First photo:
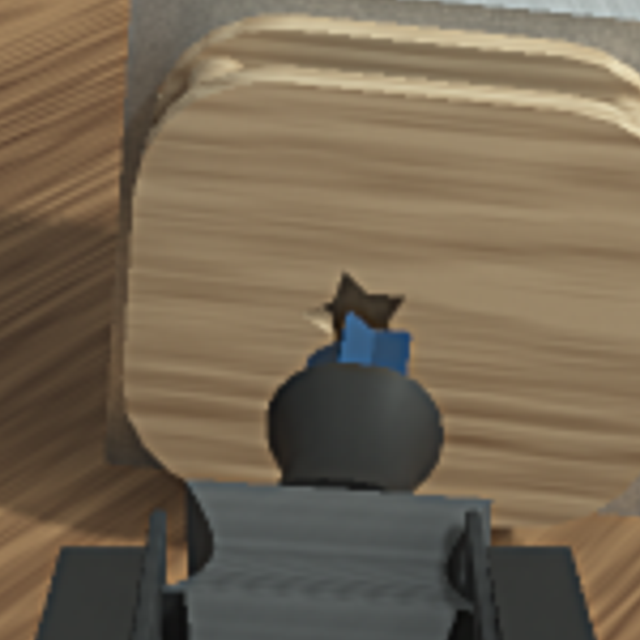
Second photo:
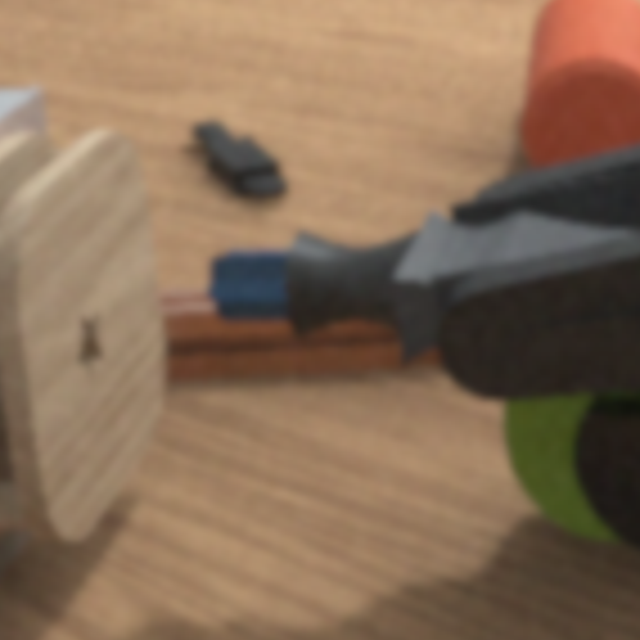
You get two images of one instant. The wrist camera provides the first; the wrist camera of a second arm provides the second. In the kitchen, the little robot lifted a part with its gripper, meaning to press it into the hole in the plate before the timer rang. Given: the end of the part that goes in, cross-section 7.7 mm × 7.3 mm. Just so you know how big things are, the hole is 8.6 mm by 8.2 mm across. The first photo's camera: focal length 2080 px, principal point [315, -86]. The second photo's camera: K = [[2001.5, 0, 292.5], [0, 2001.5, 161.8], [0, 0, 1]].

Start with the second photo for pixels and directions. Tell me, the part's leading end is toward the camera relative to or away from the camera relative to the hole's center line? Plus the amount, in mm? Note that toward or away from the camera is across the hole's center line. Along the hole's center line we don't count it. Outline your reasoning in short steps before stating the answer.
The second photo: tip at [215, 283], hole at [90, 346]
The first photo: tip at [365, 352], hole at [356, 319]
Let g be the gap along the axis, d the offset away from the second photo's camera, and s the offset downward in the second photo
s ≈ -6.6 mm
In the second photo it looks 13.1 mm out along the axis: 0.94 g + 0.34 d + 0.01 s = 13.1
In the first photo it looks 0.7 mm across the axis (right is positive): 0.92 d - 0.38 s = 0.7
Solving: g = 14.7 mm, d = -2.0 mm
=> 2.0 mm toward

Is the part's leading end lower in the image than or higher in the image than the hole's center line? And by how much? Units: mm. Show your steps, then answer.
Tip at [215, 283], hole at [90, 346]
Gap along the axis ≈ 14.7 mm
Pushed straight in, it lands at [84, 285]
Its miss has a component of 61.6 px up in the image
Scale that way ≈ 9.3 px/mm
Offset = 61.6 / 9.3 = 6.6 mm
=> 6.6 mm higher

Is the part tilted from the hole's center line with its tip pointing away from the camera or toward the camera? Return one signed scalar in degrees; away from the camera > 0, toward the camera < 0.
3

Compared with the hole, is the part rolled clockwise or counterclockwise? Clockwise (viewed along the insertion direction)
counterclockwise
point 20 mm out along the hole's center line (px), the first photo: [348, 478]
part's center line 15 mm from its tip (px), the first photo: [347, 482]
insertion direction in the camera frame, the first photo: [0.05, -0.37, 0.93]
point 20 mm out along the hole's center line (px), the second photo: [269, 345]
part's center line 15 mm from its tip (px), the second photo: [352, 284]
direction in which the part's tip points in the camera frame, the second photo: [-0.96, 0.01, 0.29]
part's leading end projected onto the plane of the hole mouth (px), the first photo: [370, 244]

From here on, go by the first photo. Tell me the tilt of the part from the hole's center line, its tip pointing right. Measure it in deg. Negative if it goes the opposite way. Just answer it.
3

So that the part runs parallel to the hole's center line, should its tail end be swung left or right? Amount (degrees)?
3° right
